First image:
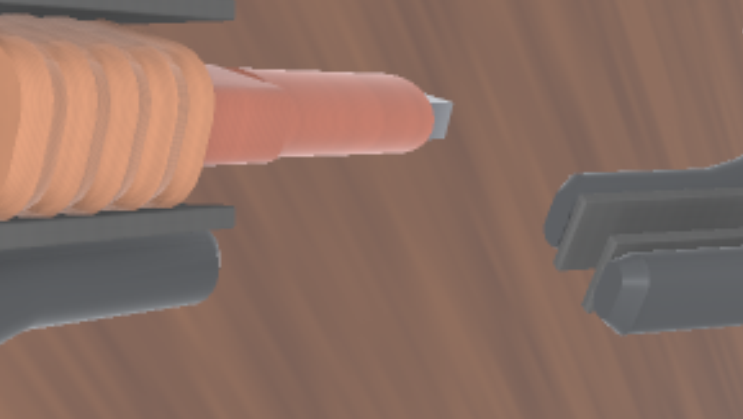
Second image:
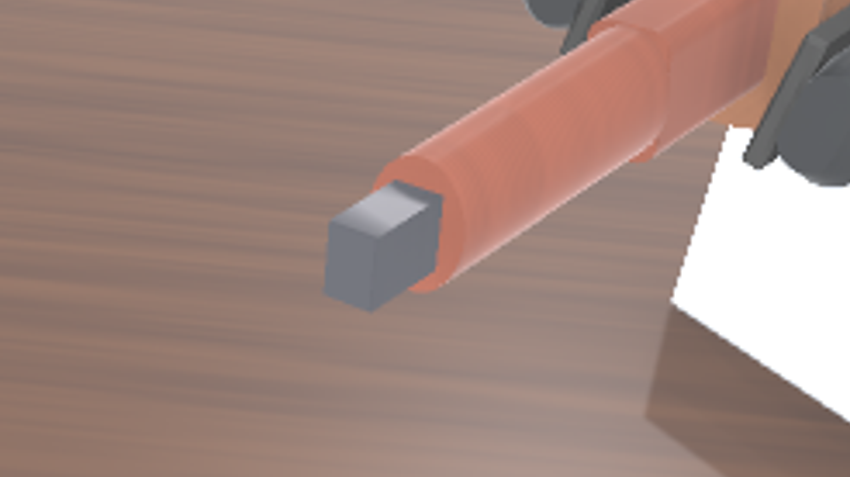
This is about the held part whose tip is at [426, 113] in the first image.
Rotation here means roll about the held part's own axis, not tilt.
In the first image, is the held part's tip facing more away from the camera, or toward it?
away
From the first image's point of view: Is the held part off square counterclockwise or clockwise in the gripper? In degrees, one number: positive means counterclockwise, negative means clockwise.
-16
